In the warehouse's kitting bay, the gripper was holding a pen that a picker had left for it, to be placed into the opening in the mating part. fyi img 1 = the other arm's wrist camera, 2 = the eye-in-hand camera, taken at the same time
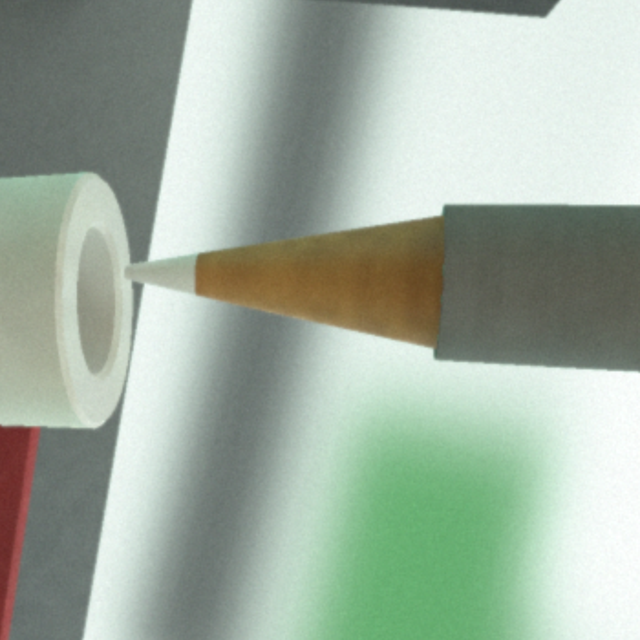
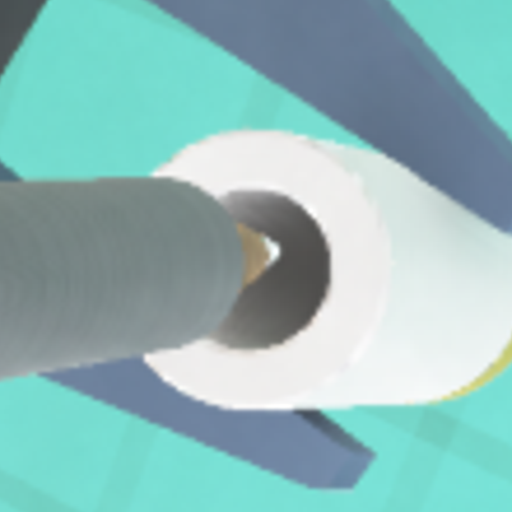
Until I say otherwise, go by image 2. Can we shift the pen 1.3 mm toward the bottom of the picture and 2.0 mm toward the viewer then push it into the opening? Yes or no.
No. That move goes the wrong way. Swing the pen's tail end 4 degrees toward the top of the picture, pivoting on its leading end. Move the pen 1.3 mm toward the bottom of the picture and 2.0 mm away from the viewer. Then push it straight in.
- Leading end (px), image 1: (126,272)
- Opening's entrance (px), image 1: (101,300)
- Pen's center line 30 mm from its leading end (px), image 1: (601,287)
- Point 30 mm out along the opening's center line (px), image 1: (578,294)
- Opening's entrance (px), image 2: (247,269)
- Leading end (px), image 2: (271,251)
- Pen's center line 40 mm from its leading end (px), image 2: (29,277)
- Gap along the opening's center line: 1.6 mm
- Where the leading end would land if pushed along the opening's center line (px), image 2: (279,252)
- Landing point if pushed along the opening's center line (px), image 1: (105,272)
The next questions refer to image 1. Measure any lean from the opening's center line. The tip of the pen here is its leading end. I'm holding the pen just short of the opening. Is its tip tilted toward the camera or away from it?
Toward the camera.
